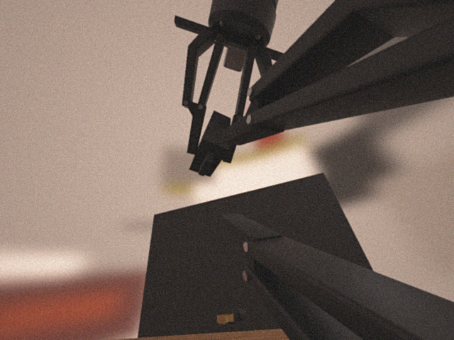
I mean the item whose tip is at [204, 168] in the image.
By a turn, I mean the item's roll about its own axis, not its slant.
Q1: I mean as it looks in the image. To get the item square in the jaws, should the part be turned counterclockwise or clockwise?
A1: Counterclockwise
